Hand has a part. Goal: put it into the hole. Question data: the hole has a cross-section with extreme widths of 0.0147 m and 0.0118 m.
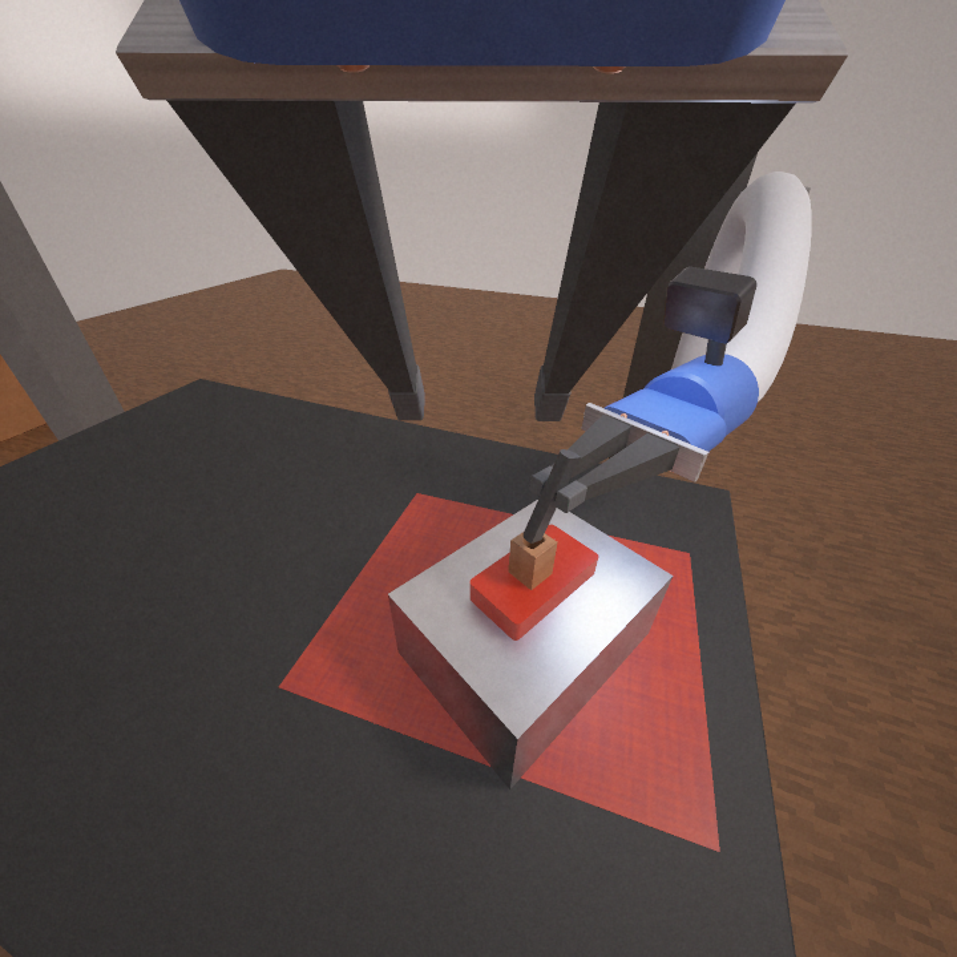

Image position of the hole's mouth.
(534, 540)
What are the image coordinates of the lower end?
(532, 538)
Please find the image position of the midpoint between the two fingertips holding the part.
(548, 494)
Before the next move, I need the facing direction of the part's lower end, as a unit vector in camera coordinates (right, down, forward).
[-0.31, 0.85, 0.44]
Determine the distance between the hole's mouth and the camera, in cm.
29.1 cm
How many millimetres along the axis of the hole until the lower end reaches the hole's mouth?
7 mm
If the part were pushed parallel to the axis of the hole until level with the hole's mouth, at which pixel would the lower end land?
(531, 545)
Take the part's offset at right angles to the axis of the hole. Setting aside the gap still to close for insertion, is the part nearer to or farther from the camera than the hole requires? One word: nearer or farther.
nearer
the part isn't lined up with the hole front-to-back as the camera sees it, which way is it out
forward, toward the camera
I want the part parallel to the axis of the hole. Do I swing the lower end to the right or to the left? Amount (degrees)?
15 degrees right
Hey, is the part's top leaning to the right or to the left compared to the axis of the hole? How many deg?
15 degrees right
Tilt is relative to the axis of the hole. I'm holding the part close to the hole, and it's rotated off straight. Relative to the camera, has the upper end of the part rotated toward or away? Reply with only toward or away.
away
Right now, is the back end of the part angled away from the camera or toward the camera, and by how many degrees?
Away from the camera, 12 degrees
